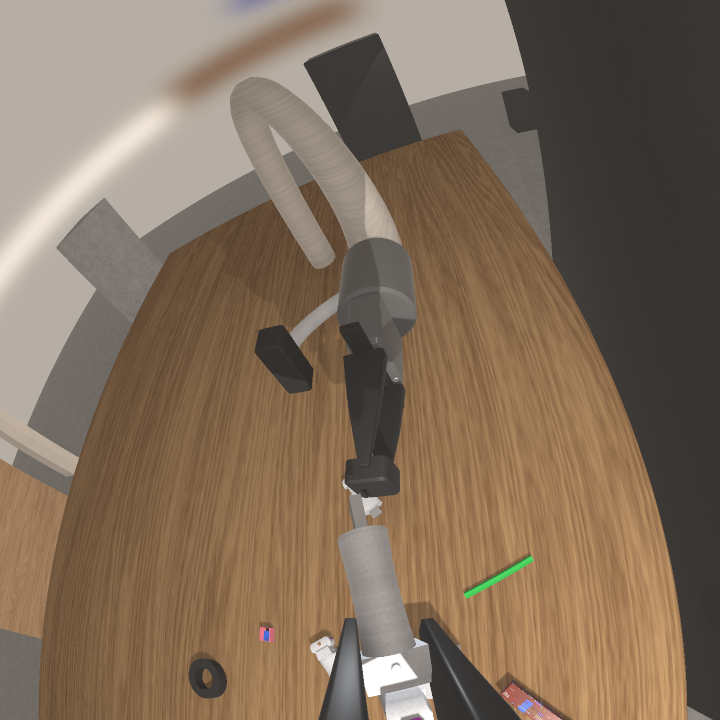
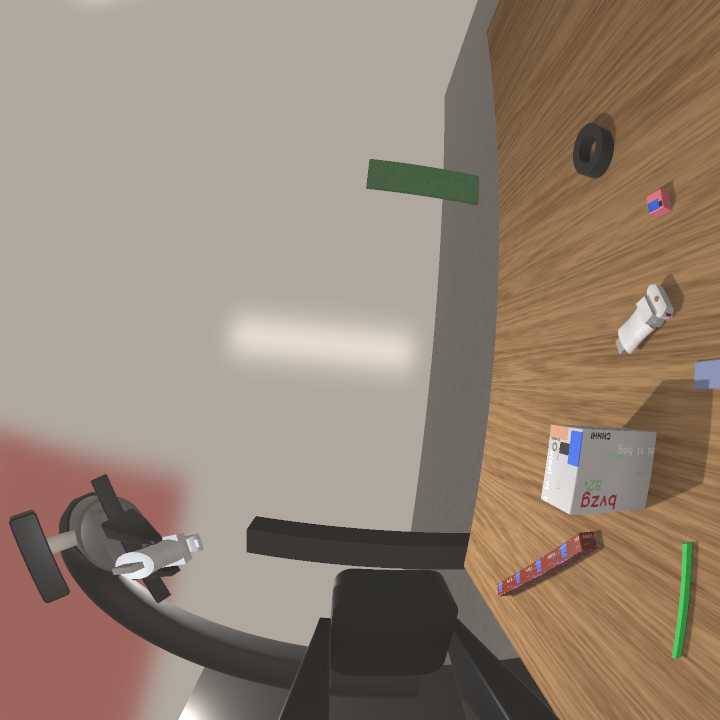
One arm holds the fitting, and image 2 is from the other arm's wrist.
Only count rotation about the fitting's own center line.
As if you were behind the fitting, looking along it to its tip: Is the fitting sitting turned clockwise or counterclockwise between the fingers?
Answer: Counterclockwise
